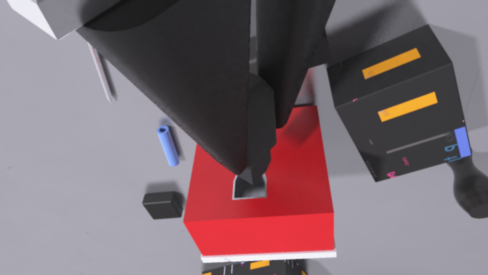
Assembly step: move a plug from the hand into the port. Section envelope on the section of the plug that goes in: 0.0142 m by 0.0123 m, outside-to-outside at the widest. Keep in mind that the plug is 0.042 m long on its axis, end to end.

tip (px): (252,166)
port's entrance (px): (249,182)
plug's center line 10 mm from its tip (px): (249,150)
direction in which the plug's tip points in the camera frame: [0.11, 0.69, 0.71]
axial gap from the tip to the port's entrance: 11 mm
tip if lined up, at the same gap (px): (245,166)
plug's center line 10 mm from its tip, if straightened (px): (248,150)
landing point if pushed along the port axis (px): (256,182)

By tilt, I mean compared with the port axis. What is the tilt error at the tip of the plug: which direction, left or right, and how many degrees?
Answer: Left, 4°

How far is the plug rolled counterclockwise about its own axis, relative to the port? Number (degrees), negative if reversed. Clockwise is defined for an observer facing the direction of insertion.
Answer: -38
